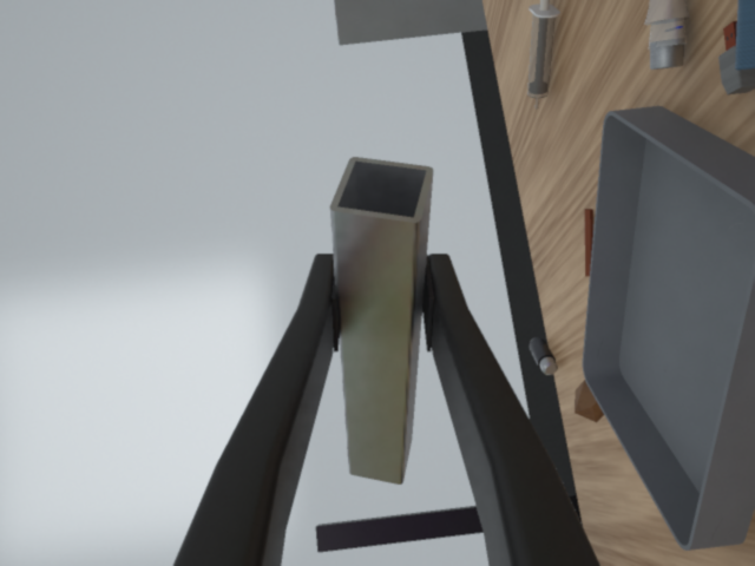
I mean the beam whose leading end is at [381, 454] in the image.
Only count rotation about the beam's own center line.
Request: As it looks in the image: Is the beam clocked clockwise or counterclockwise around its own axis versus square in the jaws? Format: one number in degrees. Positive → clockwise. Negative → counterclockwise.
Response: +12

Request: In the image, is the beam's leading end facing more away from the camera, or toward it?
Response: away
